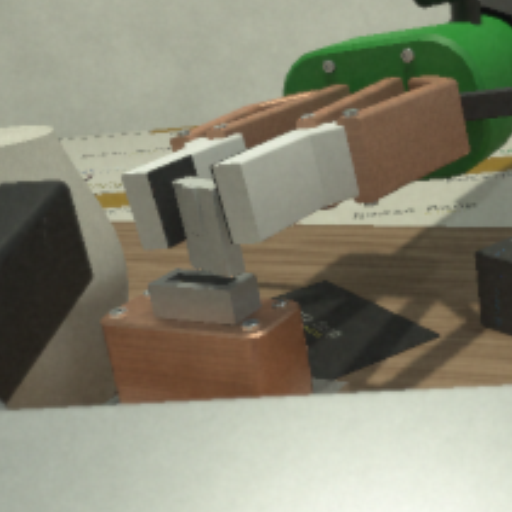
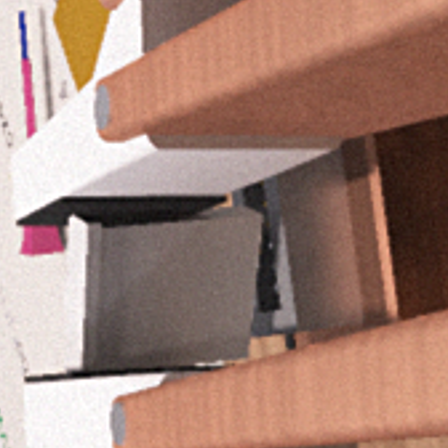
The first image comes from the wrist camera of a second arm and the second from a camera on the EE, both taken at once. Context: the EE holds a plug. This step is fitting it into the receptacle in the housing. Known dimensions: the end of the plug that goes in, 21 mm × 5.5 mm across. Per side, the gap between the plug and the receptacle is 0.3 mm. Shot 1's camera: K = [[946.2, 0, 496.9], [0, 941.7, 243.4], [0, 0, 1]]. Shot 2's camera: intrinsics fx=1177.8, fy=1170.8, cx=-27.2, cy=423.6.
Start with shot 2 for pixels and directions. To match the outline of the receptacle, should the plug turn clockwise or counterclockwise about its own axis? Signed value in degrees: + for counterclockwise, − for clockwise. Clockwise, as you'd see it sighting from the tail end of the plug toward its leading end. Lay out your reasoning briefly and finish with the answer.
Across its leading end, its midline runs from [239, 352] to [254, 209]
Matched to the receptacle, that would run from [255, 356] to [238, 208]
So it's rolled about 23° clockwise
Answer: 23

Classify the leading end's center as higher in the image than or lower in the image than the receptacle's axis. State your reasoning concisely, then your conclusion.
Leading end at [246, 282], receptacle at [259, 236]
Gap along the axis ≈ 3.2 mm
Pushed straight in, it lands at [266, 279]
Its miss has a component of 44.2 px down in the image
Scale that way ≈ 7.06 px/mm
Offset = 44.2 / 7.06 = 6.3 mm
Answer: lower

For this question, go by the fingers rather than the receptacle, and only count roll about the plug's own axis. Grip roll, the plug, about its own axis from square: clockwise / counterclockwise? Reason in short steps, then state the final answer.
Across its leading end, its midline runs from [239, 352] to [254, 209]
Square in the fingers, that would run from [254, 356] to [238, 208]
So it's rolled about 23° clockwise
Answer: clockwise

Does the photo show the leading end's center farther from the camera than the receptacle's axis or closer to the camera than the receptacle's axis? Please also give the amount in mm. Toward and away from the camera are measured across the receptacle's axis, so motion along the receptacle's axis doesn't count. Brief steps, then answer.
Shot 2: leading end at [246, 282], receptacle at [259, 236]
Shot 1: leading end at [218, 270], receptacle at [201, 279]
Let g be the gap along the axis, d the offset away from shot 2's camera, and s the offset downward in shot 2
s ≈ 6.3 mm
In shot 2 it looks 2.4 mm out along the axis: 0.87 g + 0.49 d - 0.01 s = 2.4
In shot 1 it looks 1.7 mm out along the axis: 0.95 g - 0.24 d - 0.23 s = 1.7
Solving: g = 3.2 mm, d = -0.6 mm
Answer: 0.6 mm closer

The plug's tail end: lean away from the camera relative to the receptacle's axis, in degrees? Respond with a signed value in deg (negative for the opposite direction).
-1
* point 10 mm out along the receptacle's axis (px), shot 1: [195, 247]
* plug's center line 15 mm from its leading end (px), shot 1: [208, 220]
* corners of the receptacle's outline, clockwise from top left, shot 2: [238, 164], [260, 156], [281, 309], [259, 313]
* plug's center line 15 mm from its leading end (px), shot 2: [150, 292]
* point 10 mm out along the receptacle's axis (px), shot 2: [196, 244]
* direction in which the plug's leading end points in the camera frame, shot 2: [0.95, -0.13, 0.28]
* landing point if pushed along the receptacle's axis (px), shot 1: [220, 280]

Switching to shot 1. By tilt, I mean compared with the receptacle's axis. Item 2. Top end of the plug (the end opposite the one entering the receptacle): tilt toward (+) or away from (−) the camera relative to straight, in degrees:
-2°
